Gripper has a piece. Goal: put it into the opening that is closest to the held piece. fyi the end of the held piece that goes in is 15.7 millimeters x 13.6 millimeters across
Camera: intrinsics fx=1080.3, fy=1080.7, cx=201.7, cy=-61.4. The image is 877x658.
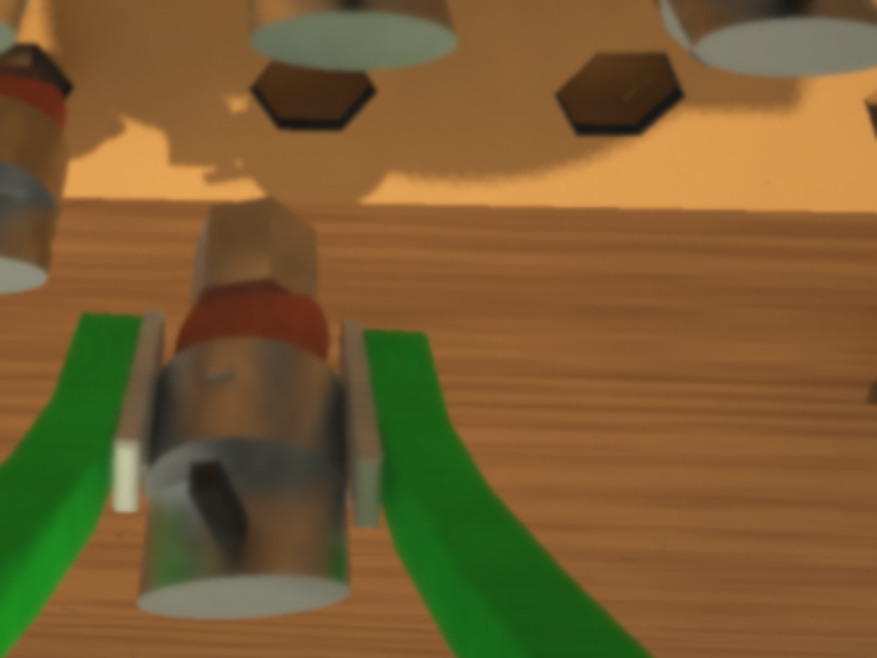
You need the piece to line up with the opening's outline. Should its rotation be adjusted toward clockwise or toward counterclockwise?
It should be adjusted toward clockwise.

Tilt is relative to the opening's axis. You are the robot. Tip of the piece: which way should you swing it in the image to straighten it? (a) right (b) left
b

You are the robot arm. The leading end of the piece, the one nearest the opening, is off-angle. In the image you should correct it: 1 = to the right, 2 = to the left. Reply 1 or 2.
2

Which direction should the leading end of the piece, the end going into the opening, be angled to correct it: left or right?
left

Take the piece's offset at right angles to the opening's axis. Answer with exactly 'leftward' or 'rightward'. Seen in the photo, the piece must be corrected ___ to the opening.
rightward

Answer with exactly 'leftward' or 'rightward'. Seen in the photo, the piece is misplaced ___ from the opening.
leftward

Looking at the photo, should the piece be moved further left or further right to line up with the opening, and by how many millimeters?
Further right, 9 mm
